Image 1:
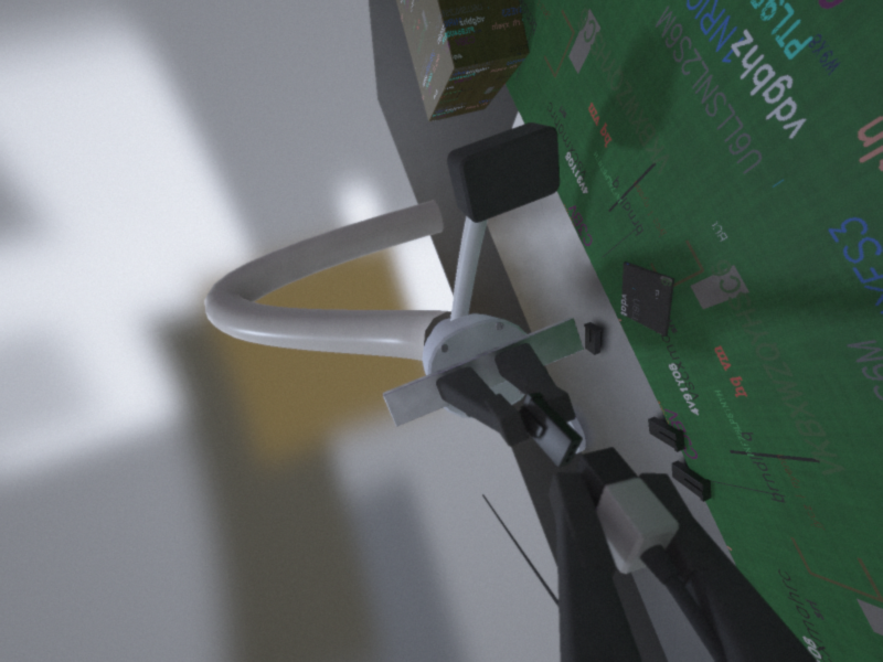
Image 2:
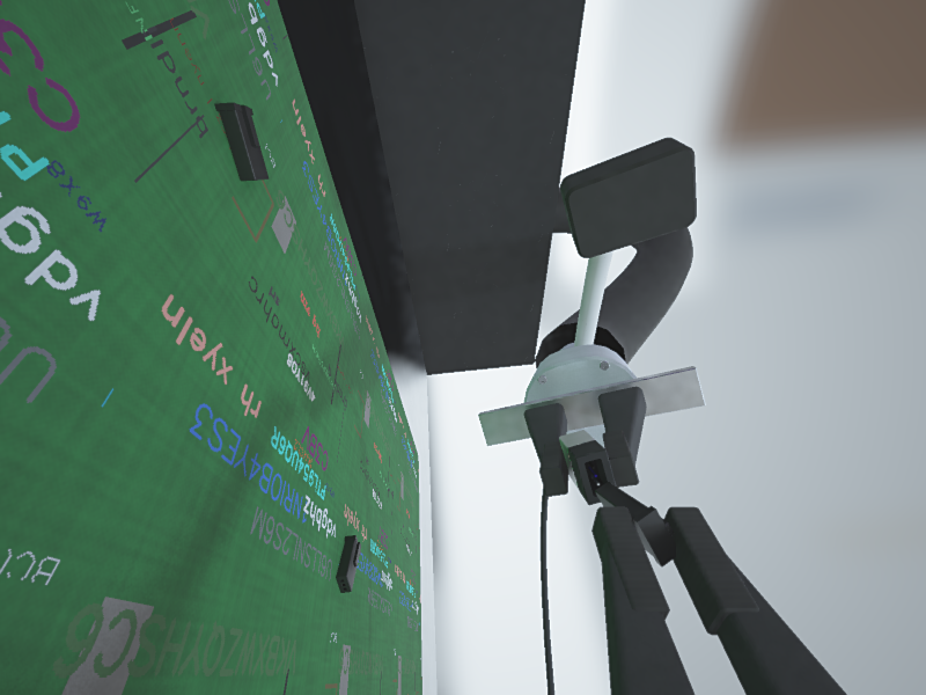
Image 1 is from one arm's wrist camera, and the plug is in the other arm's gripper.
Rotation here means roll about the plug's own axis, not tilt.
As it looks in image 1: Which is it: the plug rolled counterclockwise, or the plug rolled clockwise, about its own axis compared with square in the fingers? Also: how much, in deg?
30° clockwise
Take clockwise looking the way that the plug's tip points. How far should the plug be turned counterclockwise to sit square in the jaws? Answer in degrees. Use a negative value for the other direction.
-30
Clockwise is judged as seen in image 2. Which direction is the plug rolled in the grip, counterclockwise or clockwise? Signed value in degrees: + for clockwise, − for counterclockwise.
-30
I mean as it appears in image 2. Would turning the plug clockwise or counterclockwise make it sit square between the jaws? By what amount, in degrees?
30° clockwise
